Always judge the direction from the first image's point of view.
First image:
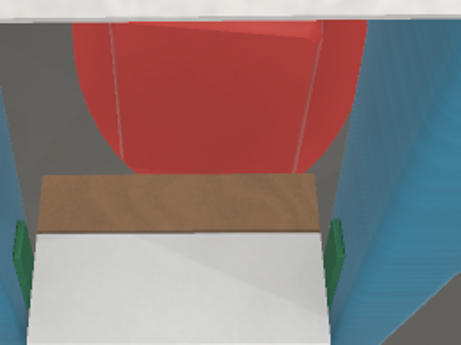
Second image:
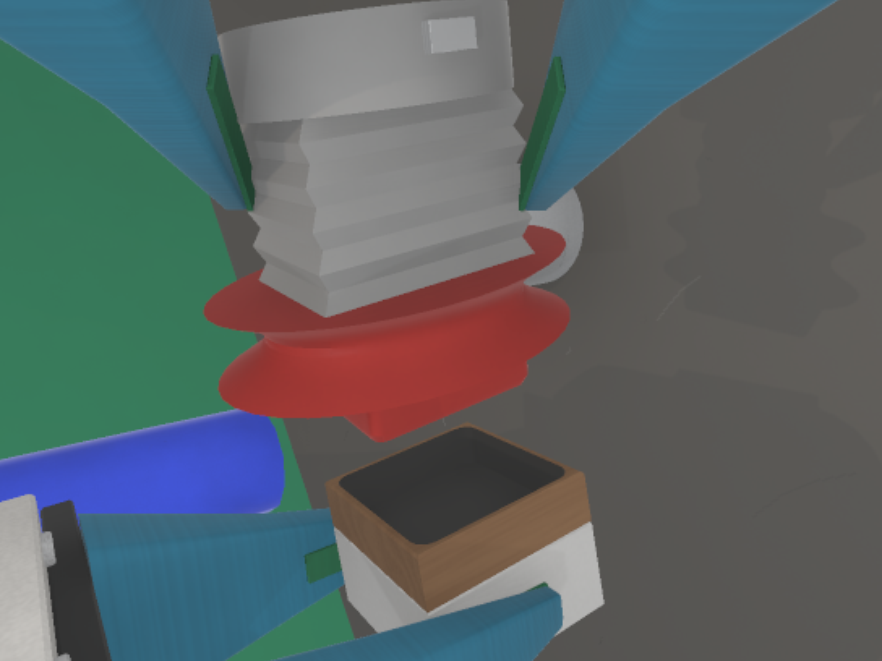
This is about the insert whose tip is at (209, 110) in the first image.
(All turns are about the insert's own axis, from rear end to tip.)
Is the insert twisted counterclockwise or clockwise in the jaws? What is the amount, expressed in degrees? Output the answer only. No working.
clockwise, 31°

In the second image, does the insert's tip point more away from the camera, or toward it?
away

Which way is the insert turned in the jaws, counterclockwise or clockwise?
clockwise
